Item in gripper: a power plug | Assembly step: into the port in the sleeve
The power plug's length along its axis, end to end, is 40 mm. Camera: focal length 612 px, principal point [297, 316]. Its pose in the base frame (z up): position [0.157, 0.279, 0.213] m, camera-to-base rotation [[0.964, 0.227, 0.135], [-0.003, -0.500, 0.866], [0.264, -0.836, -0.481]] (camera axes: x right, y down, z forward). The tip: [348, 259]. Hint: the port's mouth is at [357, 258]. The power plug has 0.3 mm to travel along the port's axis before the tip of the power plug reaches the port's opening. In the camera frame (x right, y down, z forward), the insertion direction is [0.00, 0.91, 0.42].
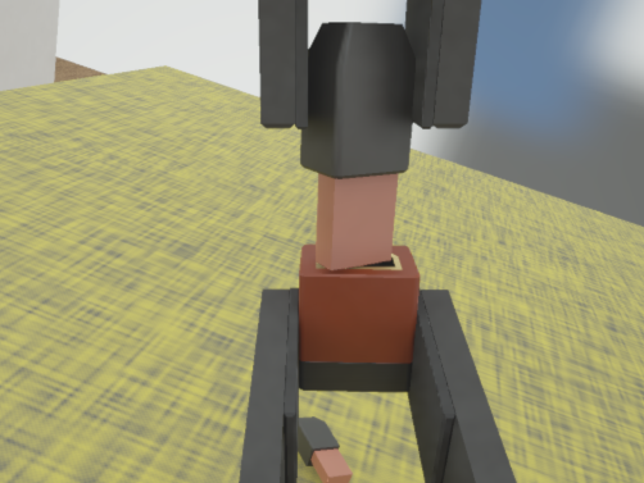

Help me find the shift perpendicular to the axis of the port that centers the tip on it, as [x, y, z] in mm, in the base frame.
[1.8, 1.1, 0.4]
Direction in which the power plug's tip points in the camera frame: [-0.02, 0.91, 0.41]
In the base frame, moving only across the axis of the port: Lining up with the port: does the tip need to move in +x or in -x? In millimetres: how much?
+x, 1.8 mm
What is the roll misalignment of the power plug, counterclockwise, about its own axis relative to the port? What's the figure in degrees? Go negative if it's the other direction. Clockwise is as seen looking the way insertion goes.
31
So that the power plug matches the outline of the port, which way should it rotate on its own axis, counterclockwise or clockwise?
Clockwise
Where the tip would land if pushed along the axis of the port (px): [348, 260]
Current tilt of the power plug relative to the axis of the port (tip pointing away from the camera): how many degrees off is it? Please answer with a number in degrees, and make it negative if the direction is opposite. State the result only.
-1
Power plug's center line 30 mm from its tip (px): [358, 87]
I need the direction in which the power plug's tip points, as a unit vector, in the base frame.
[0.24, -0.10, -0.97]
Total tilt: 1°
